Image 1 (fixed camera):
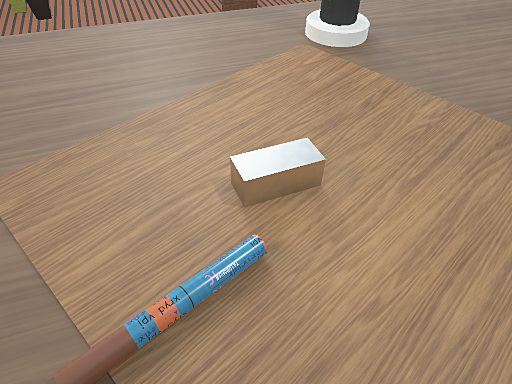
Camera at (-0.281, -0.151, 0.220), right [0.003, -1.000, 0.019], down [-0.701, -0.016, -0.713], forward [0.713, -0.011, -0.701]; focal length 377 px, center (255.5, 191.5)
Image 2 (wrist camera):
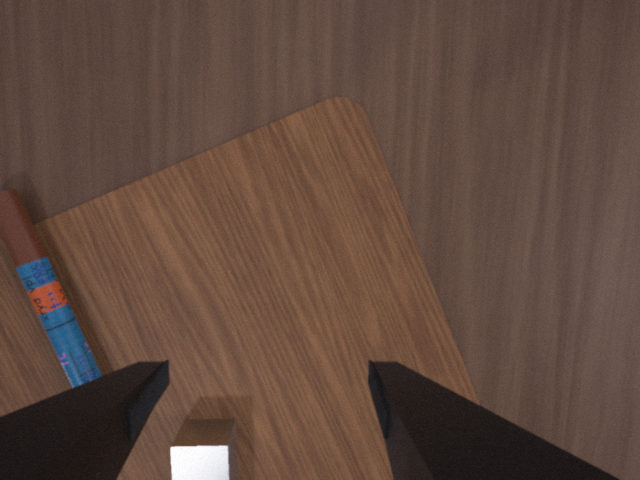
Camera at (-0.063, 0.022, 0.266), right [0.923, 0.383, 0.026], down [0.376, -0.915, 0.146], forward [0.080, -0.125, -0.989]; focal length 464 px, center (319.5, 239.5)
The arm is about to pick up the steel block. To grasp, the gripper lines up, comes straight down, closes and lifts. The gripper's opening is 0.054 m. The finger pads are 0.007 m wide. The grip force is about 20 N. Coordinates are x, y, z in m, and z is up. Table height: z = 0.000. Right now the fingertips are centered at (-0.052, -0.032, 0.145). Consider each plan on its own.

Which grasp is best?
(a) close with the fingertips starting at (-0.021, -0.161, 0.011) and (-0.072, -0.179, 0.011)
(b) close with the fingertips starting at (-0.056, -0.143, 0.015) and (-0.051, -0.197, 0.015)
(a)

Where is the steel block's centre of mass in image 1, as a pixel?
(276, 171)

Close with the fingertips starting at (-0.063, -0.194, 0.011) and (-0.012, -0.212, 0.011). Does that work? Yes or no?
No

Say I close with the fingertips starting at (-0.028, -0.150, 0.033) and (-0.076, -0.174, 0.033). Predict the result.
The fingers miss it, and close on air.

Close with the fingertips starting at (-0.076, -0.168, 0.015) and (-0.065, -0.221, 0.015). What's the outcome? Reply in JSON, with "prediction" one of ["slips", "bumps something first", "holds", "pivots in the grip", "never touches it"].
{"prediction": "never touches it"}

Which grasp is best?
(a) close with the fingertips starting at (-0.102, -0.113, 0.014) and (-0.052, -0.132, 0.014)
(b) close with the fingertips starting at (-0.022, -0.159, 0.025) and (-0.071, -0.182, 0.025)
(b)
